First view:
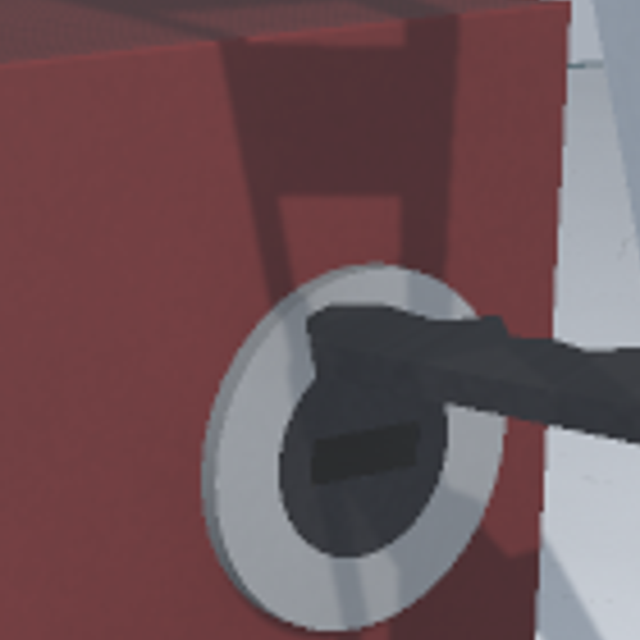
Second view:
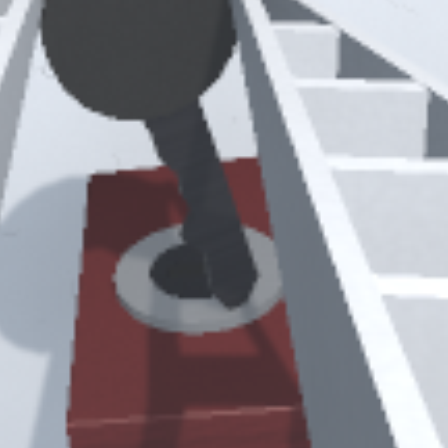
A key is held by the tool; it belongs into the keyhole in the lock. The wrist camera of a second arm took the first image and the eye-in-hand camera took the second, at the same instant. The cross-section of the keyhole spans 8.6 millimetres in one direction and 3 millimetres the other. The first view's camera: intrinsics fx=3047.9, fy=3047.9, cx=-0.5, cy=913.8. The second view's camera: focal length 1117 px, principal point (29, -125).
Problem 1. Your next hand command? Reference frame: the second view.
Swing the key's back end 10° to the right, pivoting on its tip. Roll it 12° clockwise, as seen from its back end. Shift the key 4.0 mm to the left and 8.8 mm further from the camera. Then push it straight in.
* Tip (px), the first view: (320, 327)
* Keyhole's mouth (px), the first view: (364, 453)
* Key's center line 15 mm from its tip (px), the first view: (508, 365)
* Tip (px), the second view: (235, 302)
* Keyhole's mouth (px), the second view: (199, 268)
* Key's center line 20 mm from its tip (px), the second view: (188, 167)
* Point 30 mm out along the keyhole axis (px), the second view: (169, 66)
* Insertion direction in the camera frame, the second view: [0.17, 0.96, 0.22]
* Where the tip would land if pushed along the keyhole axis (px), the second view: (235, 304)
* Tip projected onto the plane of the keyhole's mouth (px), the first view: (316, 326)
